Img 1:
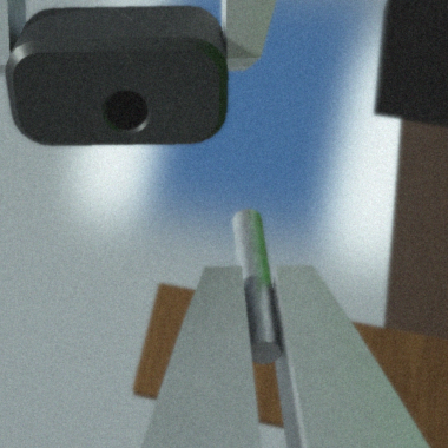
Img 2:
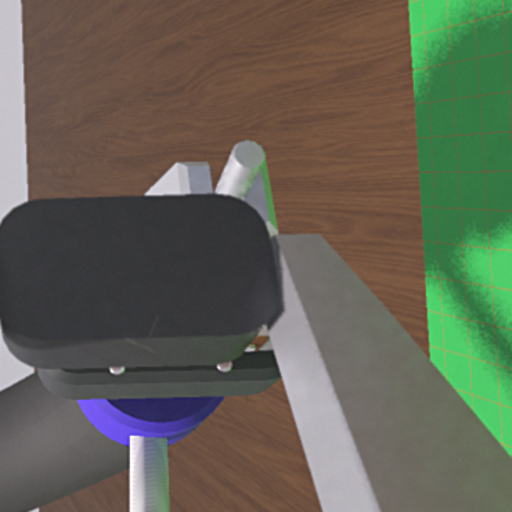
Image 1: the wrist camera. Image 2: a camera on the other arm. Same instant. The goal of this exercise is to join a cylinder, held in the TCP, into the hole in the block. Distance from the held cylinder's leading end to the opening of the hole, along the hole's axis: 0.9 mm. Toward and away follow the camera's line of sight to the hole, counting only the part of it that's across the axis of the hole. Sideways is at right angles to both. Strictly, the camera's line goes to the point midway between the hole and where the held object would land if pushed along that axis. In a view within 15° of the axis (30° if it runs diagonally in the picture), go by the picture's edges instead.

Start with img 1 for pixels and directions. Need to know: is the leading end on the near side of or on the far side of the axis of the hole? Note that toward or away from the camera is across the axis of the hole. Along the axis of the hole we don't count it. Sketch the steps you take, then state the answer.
Img 1: leading end at (247, 219), hole at (126, 112)
Img 2: leading end at (249, 154), hole at (132, 285)
Let g be the gap along the axis, d the offset away from img 1's camera, and s the offset to the right in img 1
s ≈ 24.0 mm
In img 1 it looks 18.9 mm out along the axis: 0.46 g + 0.87 d - 0.16 s = 18.9
In img 2 it looks -29.7 mm out along the axis: 0.33 g - 0.9 d - 0.29 s = -29.7
Solving: g = 1.0 mm, d = 25.6 mm
Answer: far side
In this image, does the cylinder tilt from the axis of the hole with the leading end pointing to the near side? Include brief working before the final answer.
Leading end at (247, 219)
30 mm back along its center line: (260, 321)
If it were straight, that would be at (260, 317)
The difference has a component of 4.0 px to the far side
At about 4.16 px/mm, that's 4.0 / 4.16 = 1.0 mm
Its tail end leans asin(1.0 / 30) = 2° that way, so its leading end points to the near side
Answer: yes
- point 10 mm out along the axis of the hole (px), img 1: (123, 137)
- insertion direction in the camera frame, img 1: [0.02, -0.55, 0.84]
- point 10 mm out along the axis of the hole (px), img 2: (128, 303)
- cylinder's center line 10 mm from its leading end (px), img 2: (238, 175)
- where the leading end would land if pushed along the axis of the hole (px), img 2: (250, 152)
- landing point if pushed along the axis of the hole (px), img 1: (246, 217)
